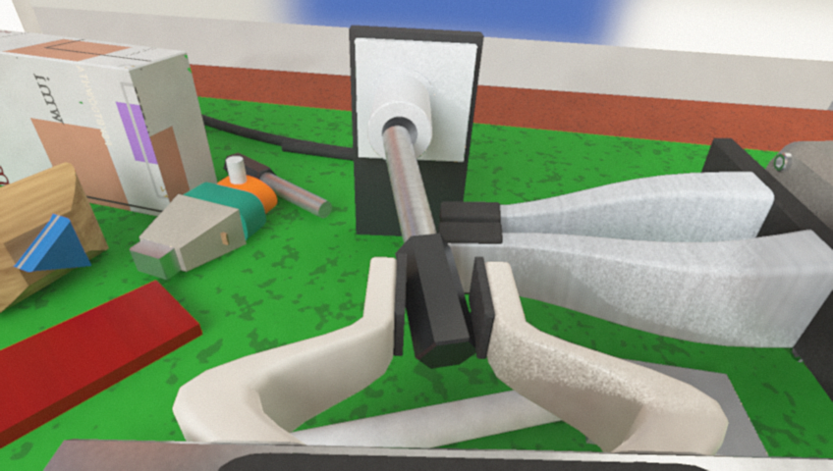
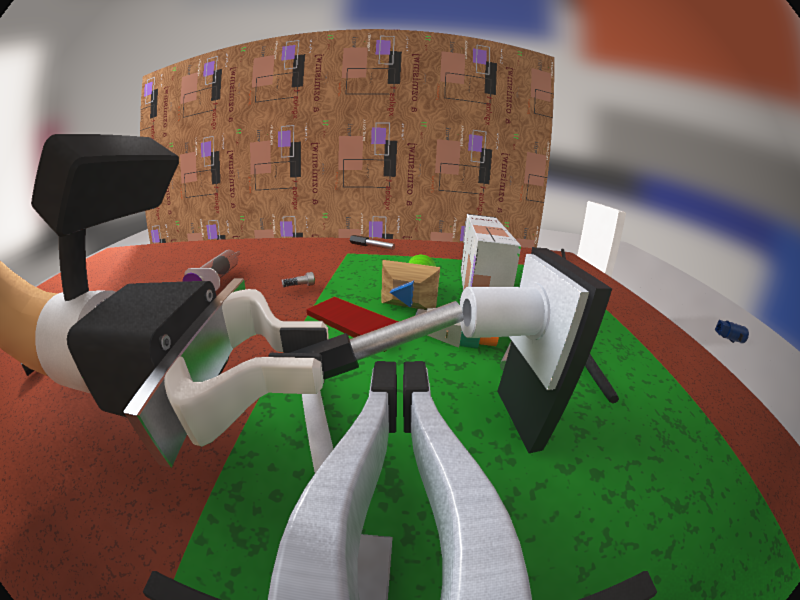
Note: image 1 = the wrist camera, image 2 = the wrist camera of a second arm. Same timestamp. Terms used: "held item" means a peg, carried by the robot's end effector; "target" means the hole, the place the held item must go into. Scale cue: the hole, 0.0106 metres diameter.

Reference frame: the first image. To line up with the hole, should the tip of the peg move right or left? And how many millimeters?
1 mm right

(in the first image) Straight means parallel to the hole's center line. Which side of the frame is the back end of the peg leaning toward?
Right

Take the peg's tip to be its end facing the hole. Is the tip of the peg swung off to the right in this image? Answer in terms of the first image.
No.

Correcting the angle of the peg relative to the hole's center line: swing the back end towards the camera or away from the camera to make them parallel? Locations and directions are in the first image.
towards

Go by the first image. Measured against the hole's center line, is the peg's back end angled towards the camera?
no
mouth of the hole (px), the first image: x=399, y=133
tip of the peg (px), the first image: x=395, y=137
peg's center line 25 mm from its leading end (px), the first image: x=410, y=199
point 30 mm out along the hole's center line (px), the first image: x=395, y=181
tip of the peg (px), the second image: x=458, y=311
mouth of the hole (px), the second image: x=466, y=312
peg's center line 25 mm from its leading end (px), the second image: x=395, y=334
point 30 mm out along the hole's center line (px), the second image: x=385, y=313
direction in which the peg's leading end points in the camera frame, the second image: [0.93, -0.33, 0.17]
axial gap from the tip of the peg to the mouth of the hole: 3 mm
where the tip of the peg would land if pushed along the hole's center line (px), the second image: x=466, y=311
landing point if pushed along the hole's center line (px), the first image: x=396, y=133

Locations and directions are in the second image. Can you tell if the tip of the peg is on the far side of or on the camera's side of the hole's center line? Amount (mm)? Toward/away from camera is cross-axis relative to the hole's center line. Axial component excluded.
1 mm to the far side

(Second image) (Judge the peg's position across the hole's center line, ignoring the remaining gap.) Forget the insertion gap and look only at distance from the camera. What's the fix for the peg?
Move it toward the camera.

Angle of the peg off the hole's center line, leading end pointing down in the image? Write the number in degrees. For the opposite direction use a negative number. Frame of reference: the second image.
-19

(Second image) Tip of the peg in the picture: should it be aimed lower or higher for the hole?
lower
